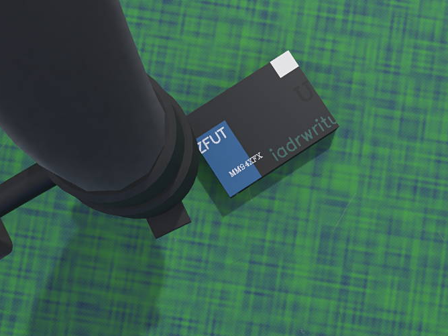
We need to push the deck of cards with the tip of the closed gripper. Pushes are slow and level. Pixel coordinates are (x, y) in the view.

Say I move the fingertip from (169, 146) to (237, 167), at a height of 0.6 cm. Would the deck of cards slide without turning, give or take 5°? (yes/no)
no
